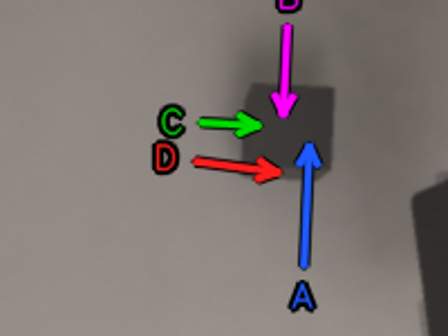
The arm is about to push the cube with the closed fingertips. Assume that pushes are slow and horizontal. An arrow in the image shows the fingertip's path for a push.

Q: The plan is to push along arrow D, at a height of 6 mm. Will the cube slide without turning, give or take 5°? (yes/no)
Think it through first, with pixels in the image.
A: The push goes from [196, 161] to [276, 172].
In the image, it goes mostly right.
The center of mass is at [285, 134]. Projected to the push's height, it's at [282, 138].
The push's line passes below the center of mass.
Pushing right, below the center of mass, turns it counterclockwise.
Answer: no
